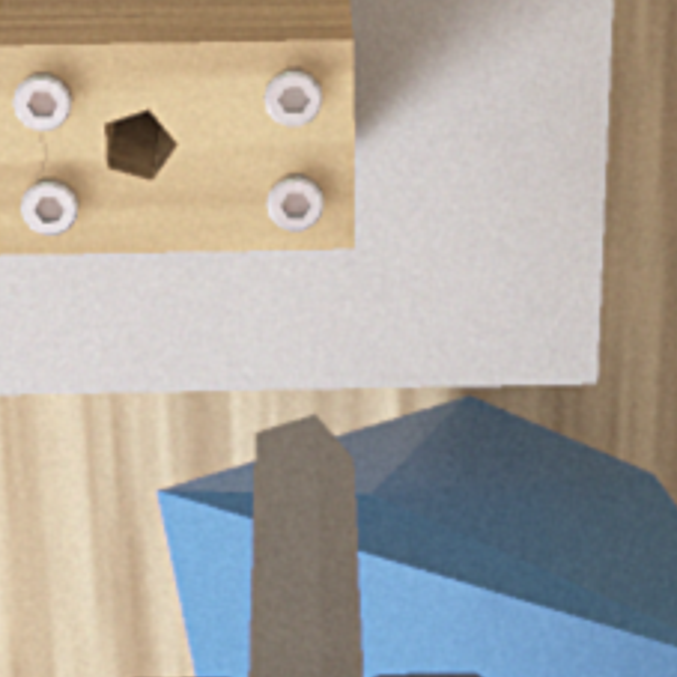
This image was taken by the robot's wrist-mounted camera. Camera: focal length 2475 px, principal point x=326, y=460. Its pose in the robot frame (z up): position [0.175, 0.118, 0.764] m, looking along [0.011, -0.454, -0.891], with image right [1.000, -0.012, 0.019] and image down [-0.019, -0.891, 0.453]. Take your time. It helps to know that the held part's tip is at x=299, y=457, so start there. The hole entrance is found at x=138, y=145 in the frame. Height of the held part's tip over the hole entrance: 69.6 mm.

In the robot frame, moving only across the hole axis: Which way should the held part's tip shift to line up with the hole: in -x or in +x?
-x
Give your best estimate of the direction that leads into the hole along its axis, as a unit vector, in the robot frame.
[0.00, 0.00, -1.00]
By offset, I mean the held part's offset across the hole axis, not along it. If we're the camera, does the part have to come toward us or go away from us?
away from us
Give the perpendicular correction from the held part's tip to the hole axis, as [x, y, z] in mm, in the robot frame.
[-14.3, -2.8, 0.0]
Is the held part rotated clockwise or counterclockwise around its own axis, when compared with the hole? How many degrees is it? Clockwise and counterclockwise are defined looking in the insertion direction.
0.0°
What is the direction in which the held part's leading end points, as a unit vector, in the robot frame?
[0.01, 0.00, -1.00]
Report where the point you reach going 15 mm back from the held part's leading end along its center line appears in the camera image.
x=300, y=569
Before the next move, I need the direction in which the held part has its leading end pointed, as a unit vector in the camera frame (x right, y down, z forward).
[-0.01, -0.46, 0.89]
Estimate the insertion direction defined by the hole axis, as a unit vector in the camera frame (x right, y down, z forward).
[-0.02, -0.45, 0.89]
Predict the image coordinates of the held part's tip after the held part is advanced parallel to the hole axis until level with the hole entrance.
x=293, y=113
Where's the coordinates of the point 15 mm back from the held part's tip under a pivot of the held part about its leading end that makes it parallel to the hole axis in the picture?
x=301, y=568
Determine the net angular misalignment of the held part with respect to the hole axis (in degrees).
0.4
